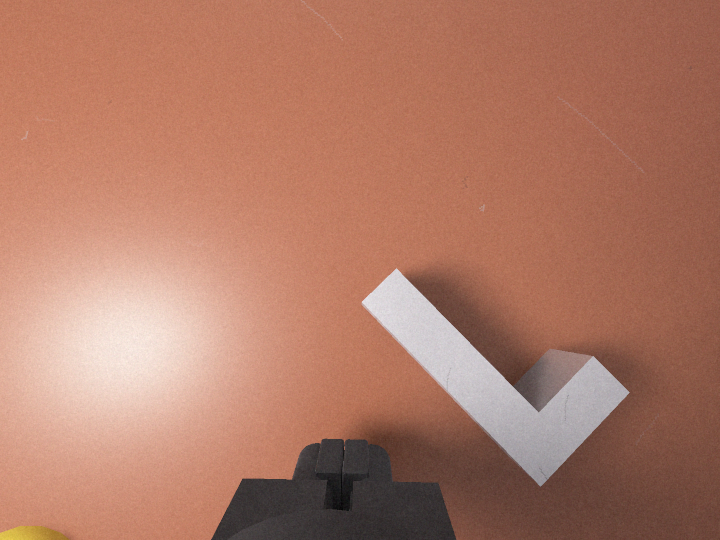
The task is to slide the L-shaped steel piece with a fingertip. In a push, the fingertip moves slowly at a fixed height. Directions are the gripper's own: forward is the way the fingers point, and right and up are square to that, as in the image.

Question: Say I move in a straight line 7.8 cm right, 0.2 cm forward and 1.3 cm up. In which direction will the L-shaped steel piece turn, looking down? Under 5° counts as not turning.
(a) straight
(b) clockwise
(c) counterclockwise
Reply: c

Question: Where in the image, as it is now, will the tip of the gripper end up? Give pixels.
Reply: (570, 443)

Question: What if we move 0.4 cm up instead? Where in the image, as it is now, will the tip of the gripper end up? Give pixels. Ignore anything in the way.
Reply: (344, 464)
